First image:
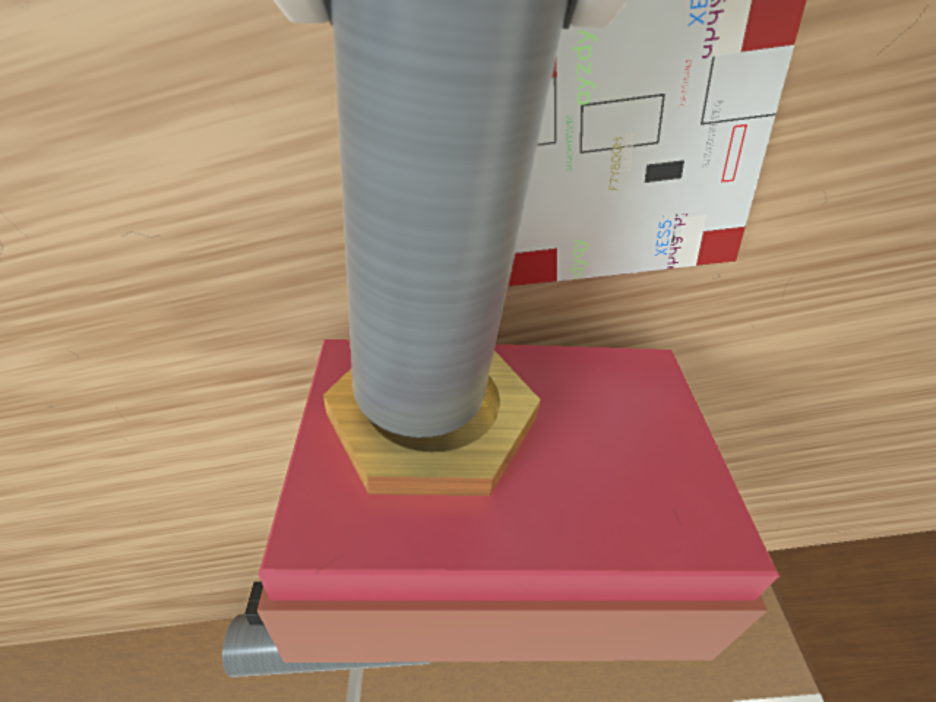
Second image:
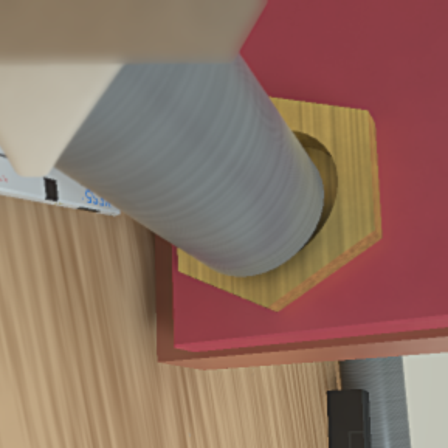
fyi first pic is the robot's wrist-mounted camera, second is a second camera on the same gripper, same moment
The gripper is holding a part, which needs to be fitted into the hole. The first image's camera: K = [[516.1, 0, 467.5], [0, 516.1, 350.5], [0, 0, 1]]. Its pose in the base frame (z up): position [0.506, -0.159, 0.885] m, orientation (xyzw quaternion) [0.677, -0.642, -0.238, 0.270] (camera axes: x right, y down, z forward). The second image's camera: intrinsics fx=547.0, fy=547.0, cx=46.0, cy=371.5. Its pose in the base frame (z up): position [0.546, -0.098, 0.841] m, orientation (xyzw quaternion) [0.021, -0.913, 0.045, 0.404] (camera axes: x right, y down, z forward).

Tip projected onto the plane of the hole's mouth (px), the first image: [420, 391]
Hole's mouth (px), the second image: [262, 199]
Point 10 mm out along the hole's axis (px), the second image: [247, 187]
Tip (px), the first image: [420, 383]
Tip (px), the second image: [251, 211]
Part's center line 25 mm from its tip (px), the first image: [425, 312]
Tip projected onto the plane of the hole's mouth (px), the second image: [255, 214]
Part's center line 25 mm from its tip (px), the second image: [211, 173]
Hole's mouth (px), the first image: [433, 397]
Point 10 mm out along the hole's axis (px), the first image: [433, 371]
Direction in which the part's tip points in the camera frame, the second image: [0.65, 0.13, 0.75]

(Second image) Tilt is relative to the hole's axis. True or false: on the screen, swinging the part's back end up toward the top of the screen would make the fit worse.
True

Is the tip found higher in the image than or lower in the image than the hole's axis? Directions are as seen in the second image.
Lower

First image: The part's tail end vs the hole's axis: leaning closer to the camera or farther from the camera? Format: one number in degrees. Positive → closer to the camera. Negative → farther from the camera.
1.9

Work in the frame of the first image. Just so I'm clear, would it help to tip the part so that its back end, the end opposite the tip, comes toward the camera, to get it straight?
No
